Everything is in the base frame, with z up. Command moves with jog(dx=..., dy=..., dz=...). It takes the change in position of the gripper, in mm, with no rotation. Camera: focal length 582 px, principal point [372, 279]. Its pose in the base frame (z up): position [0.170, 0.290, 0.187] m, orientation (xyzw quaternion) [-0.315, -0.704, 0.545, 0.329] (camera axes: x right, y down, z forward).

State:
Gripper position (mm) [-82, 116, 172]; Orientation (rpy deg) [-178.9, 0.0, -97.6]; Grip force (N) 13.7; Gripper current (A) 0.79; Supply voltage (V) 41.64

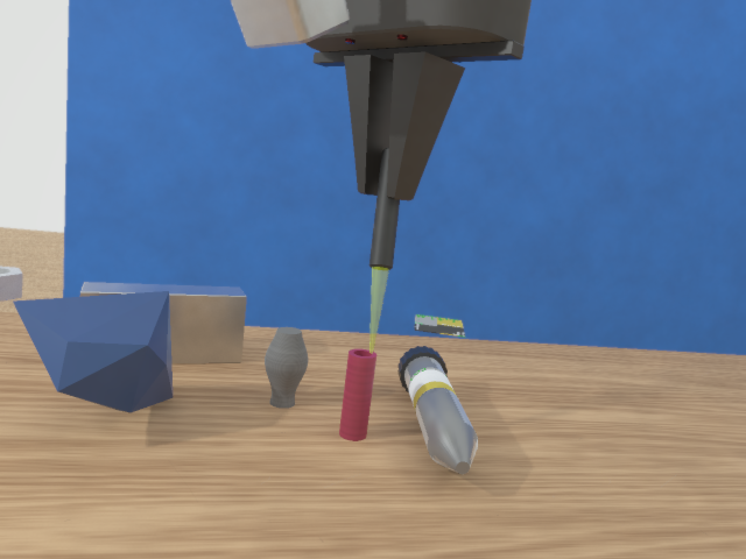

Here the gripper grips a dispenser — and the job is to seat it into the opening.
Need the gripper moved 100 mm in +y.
jog(dx=0, dy=100, dz=0)
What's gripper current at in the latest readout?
0.79 A
